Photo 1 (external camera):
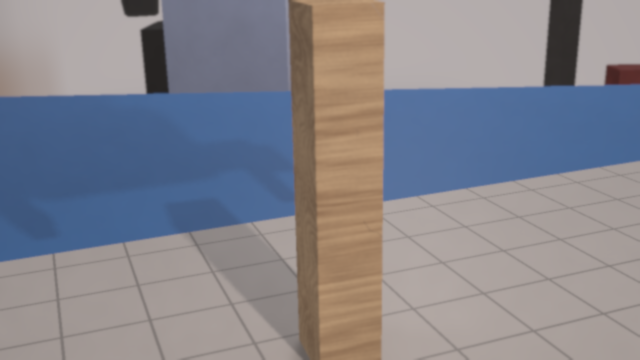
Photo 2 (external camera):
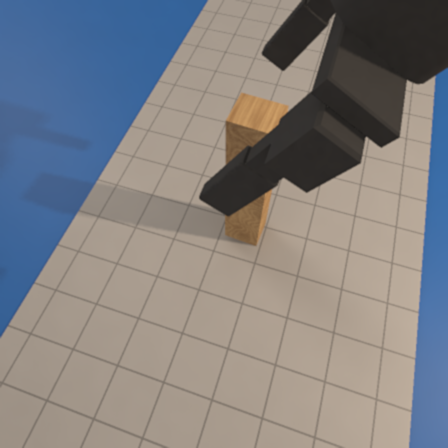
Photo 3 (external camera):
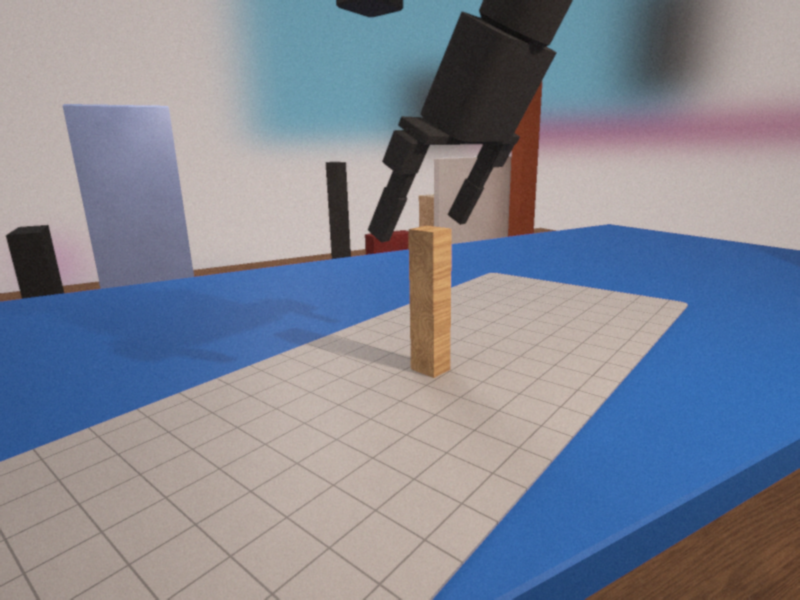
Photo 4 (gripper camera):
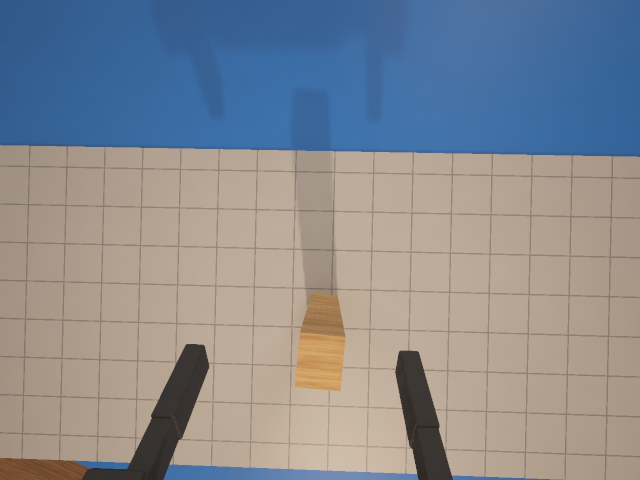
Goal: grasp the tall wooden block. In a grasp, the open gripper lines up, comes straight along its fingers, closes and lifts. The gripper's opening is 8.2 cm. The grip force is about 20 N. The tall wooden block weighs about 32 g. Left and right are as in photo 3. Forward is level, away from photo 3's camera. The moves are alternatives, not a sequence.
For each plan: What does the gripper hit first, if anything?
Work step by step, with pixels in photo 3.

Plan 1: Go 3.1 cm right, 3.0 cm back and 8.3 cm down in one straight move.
Path of the gripper's tip: [421, 226] to [467, 349]
Height above the table: 11.4 cm to 3.1 cm
Nothing is in the way.
Answer: Nothing

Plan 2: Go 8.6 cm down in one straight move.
Path of the gripper's tip: [421, 226] to [422, 338]
Height above the table: 11.4 cm to 2.8 cm
Nothing is in the way.
Answer: Nothing

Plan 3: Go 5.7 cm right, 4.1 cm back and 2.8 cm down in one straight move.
Path of the gripper's tip: [421, 226] to [511, 277]
Height above the table: 11.4 cm to 8.6 cm
Nothing is in the way.
Answer: Nothing
